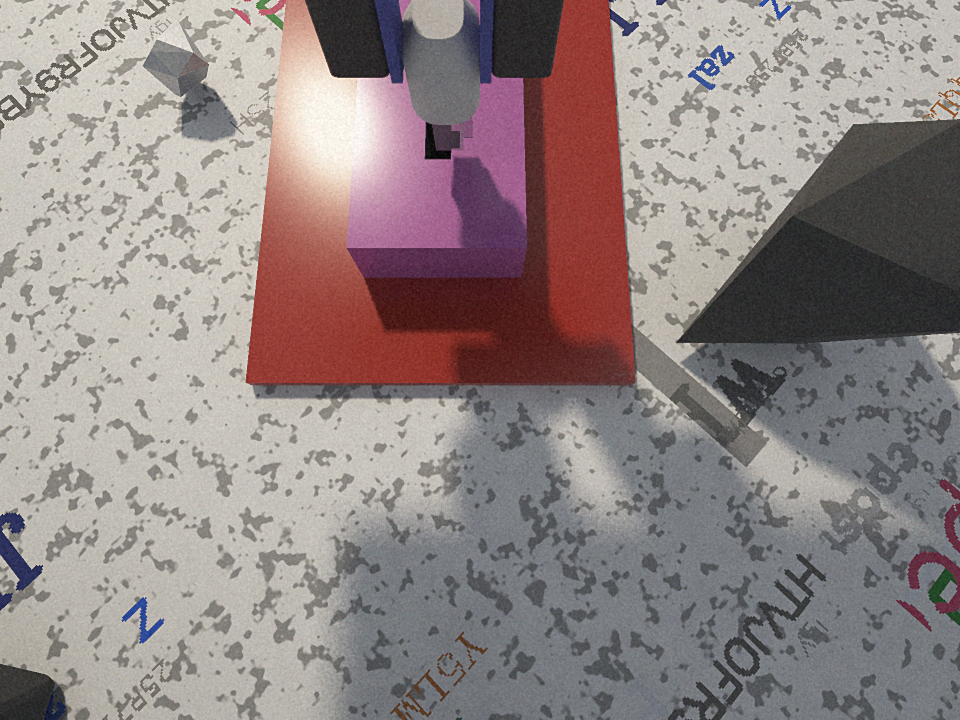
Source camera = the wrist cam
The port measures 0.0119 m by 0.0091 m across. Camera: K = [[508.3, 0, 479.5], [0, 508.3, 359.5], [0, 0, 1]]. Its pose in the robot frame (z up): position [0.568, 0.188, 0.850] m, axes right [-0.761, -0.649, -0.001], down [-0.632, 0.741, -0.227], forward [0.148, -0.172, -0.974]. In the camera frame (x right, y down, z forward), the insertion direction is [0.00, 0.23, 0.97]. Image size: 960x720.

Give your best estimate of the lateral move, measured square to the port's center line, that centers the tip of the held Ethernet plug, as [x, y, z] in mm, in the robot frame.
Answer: [4.9, -0.2, 0.0]
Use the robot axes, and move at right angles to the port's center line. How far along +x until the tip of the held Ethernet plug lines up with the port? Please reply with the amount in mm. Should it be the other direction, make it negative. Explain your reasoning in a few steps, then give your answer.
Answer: Move right ≈ -3.3 mm, along [-0.69, -0.73, 0.00]
Move to the far side ≈ 3.7 mm, along [0.73, -0.69, 0.00]
x: -3.3 × -0.69 + 3.7 × 0.73 = 5.0 mm
So: 5.0
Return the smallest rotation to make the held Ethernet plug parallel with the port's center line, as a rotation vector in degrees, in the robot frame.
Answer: [4, 3, 0]
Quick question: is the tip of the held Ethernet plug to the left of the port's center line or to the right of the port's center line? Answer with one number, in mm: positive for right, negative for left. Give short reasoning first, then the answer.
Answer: Leading end at [450, 128], port at [438, 139]
Gap along the axis ≈ 8.5 mm
Pushed straight in, it lands at [452, 150]
Its miss has a component of 12.5 px right
Scale that way ≈ 3.84 px/mm
Offset = 12.5 / 3.84 = 3.3 mm
So: 3.3
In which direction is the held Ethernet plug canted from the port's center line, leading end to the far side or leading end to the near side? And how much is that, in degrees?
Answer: far side, 5°
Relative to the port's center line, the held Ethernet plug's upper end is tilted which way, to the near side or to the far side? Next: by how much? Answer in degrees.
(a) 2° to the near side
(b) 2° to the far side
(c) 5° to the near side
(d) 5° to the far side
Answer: c
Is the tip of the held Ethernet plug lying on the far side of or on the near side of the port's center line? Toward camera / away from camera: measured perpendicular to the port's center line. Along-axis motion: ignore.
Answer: near side
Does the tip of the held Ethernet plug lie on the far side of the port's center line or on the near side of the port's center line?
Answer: near side
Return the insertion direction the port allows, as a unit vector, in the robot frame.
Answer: [0.00, 0.00, -1.00]
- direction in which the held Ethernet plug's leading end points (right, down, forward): [0.00, 0.14, 0.99]
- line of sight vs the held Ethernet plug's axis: 32°
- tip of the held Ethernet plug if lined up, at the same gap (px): [435, 117]
